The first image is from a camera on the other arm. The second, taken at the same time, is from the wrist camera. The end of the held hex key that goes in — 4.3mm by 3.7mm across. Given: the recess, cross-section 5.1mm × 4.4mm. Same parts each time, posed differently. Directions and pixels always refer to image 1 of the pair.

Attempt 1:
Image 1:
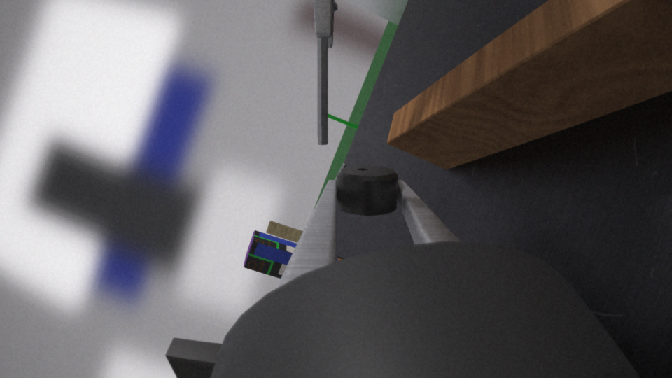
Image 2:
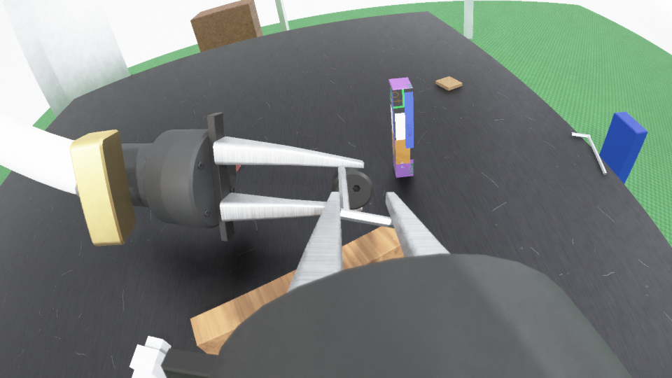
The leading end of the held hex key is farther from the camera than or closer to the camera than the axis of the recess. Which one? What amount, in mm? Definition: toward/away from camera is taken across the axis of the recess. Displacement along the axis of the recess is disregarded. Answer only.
10.2 mm closer
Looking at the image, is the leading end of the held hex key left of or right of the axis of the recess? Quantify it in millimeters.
16.7 mm left
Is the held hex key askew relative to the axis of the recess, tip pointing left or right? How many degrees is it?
0°
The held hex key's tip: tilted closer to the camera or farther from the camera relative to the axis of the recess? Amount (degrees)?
0°
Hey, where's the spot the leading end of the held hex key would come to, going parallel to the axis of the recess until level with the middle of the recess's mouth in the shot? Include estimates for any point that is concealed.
(323, 173)

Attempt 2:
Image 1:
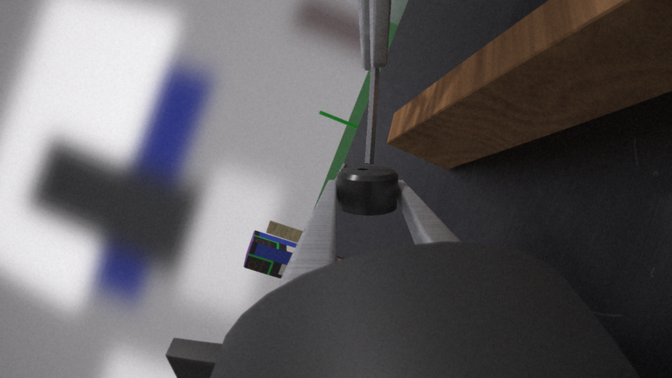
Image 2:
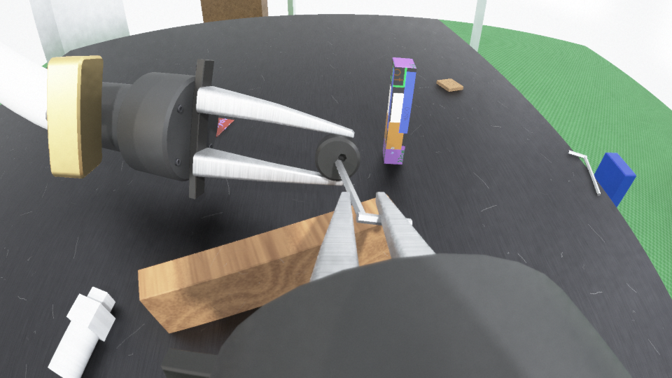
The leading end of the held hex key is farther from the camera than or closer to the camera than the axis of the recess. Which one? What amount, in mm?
1.7 mm closer
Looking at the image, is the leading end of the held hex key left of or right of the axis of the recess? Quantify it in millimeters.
2.8 mm right
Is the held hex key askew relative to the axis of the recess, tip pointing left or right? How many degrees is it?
3° left
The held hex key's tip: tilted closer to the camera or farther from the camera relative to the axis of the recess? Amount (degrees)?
9° closer
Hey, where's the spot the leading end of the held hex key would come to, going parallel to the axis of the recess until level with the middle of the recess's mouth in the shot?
(369, 170)

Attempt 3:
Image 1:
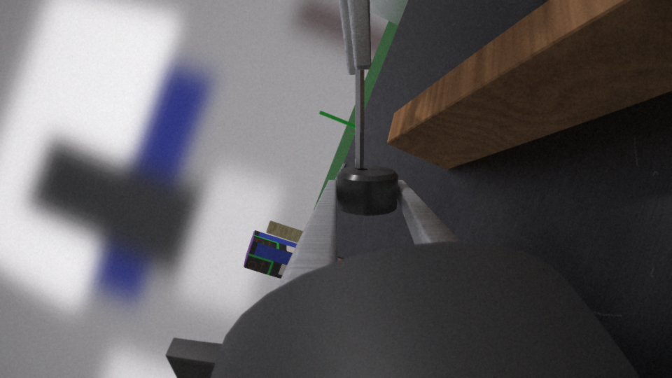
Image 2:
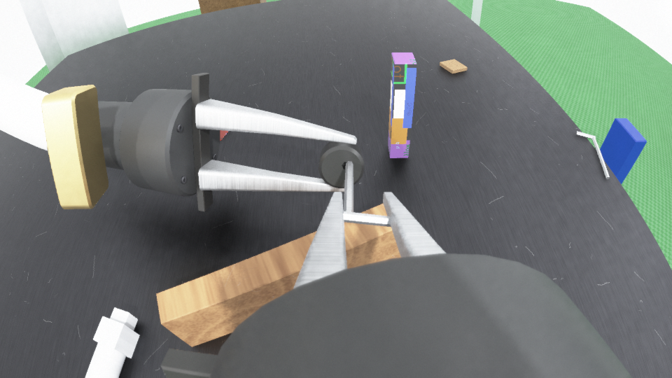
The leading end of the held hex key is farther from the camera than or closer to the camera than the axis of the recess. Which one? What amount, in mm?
1.7 mm farther
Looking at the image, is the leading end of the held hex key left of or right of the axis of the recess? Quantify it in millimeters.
1.4 mm left
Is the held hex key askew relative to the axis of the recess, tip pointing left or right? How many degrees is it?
0°
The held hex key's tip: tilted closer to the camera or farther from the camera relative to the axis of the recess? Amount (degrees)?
3° farther
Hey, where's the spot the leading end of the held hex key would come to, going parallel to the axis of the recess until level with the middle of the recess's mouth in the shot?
(359, 168)

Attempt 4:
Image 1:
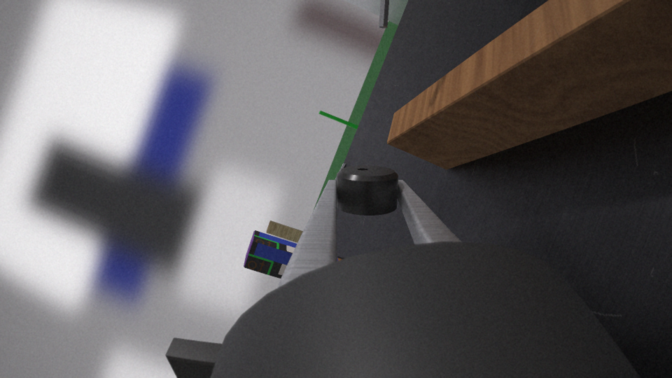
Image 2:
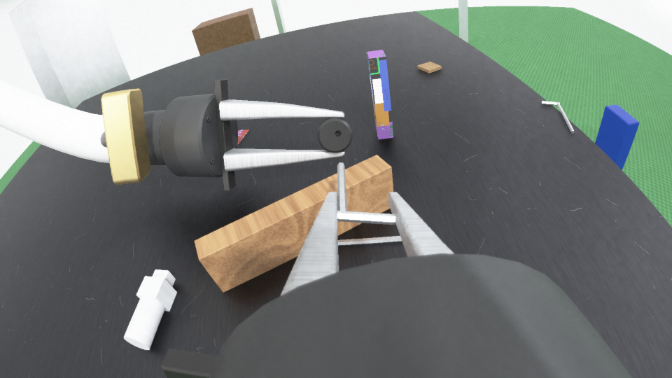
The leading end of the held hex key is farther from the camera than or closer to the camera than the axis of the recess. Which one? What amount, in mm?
1.7 mm farther
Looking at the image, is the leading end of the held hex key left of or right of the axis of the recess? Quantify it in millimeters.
8.4 mm right
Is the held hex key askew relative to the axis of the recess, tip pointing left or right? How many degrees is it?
4° left
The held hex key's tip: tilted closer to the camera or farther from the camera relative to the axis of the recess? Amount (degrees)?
0°
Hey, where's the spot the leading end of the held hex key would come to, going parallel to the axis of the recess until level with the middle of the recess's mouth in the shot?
(381, 169)

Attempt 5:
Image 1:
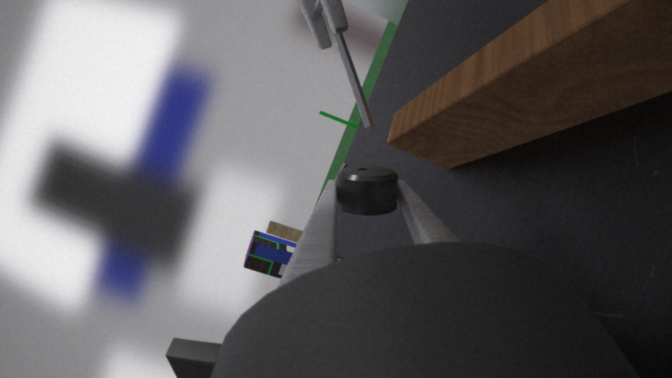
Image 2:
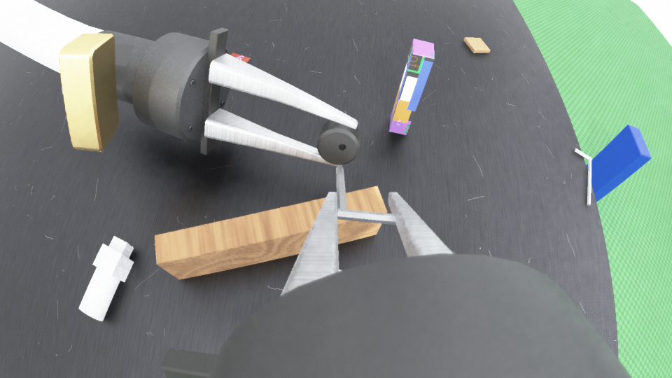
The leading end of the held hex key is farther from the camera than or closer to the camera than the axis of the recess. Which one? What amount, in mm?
1.2 mm farther
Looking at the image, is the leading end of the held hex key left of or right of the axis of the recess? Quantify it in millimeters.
2.8 mm right
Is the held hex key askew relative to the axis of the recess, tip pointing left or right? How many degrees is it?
19° right
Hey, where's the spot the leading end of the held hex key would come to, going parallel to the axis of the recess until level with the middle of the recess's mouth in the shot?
(368, 168)

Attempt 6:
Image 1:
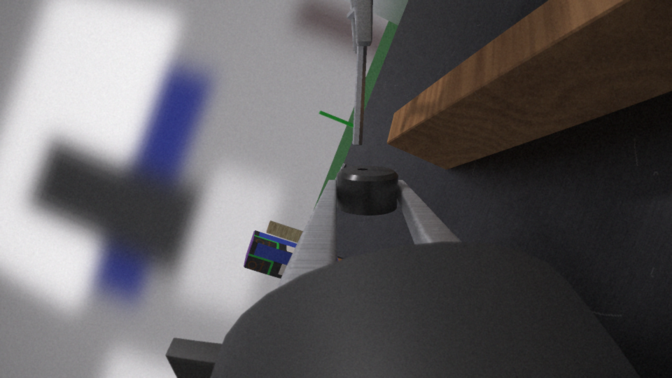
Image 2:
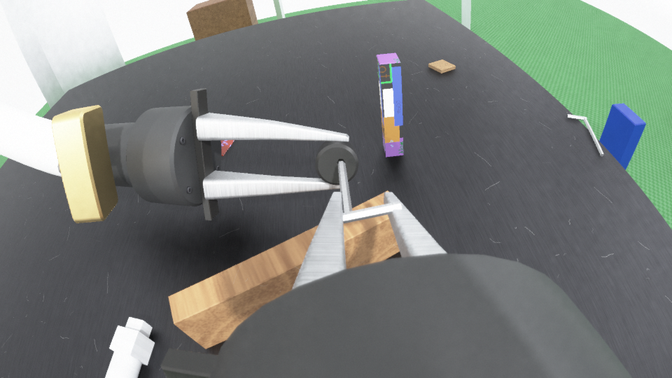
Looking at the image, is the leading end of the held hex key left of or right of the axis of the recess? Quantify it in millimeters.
2.5 mm left
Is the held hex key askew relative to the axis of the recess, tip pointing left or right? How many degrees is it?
2° left
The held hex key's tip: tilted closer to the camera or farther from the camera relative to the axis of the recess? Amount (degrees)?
1° closer
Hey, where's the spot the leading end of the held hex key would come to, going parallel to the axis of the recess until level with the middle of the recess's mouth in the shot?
(356, 169)
